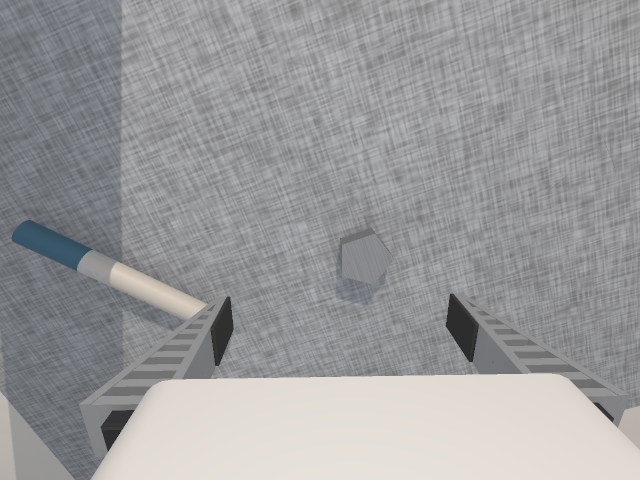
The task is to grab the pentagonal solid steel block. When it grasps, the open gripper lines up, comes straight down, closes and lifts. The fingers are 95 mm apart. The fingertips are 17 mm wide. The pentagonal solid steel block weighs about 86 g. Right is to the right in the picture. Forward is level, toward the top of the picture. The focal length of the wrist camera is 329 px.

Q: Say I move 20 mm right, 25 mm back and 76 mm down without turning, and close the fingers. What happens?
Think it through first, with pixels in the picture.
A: Open fingertips: (291, 285) and (429, 283)
Their height above the table: 5 mm
Way in: clear.
The fingers overlap it by 9 mm from their tips.
They meet a corner or a slope.
That's too steep for friction to hold.
Answer: It slips out as the fingers close.
